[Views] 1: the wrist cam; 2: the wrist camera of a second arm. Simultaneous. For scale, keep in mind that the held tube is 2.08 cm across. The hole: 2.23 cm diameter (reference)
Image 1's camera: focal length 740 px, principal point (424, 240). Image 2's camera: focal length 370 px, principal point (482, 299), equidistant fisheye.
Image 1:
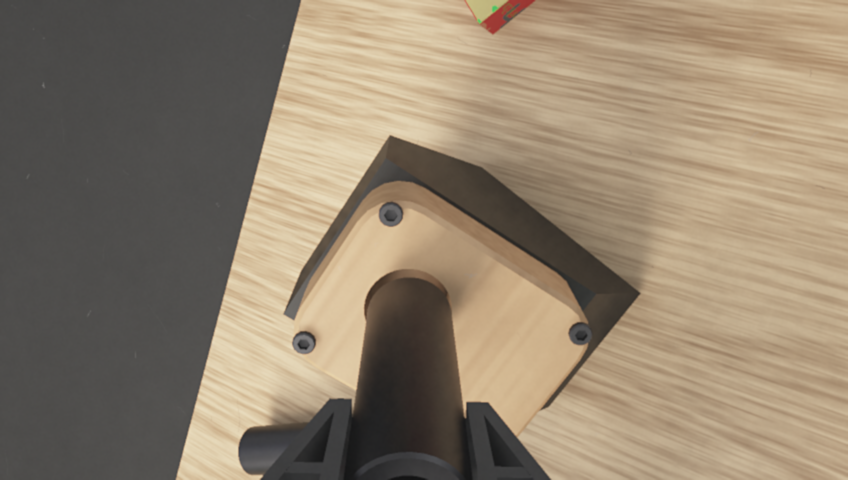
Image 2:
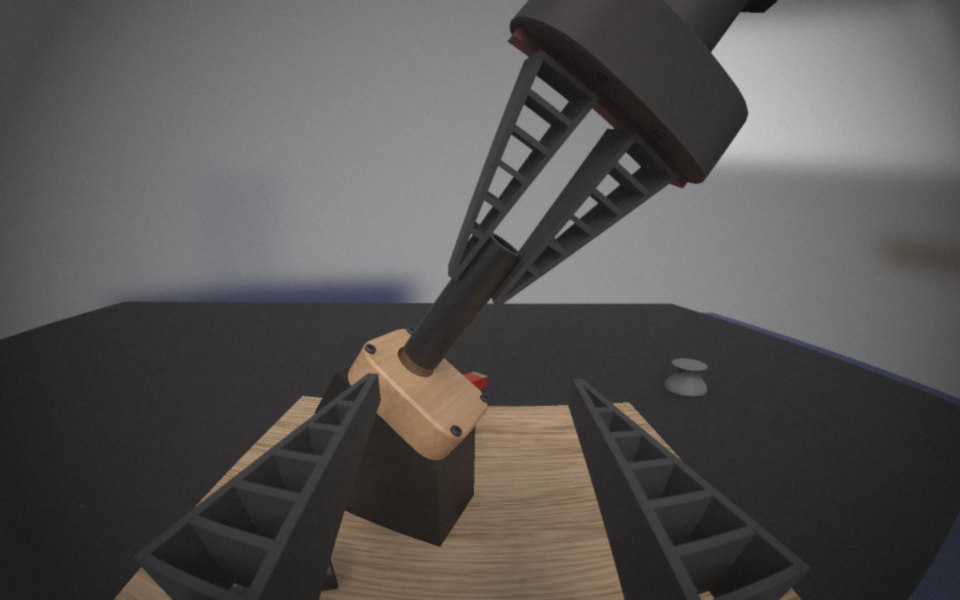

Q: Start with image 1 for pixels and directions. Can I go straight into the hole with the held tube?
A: Yes. It's lined up and straight, so push it straight in.
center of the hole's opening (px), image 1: (407, 310)
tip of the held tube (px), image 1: (409, 316)
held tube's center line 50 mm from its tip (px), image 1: (408, 430)
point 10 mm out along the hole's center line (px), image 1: (407, 326)
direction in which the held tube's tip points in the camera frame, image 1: [-0.02, -0.31, 0.95]
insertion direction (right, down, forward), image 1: [-0.01, -0.31, 0.95]
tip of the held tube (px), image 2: (421, 354)
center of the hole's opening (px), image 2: (416, 361)
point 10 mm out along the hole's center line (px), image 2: (425, 348)
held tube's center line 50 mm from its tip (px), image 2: (475, 281)
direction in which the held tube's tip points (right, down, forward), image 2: [-0.58, 0.75, 0.32]
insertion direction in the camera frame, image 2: [-0.58, 0.75, 0.32]
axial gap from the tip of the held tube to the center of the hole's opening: 5.0 mm
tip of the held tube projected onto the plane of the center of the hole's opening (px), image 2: (416, 361)
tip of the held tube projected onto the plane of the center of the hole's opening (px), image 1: (409, 308)
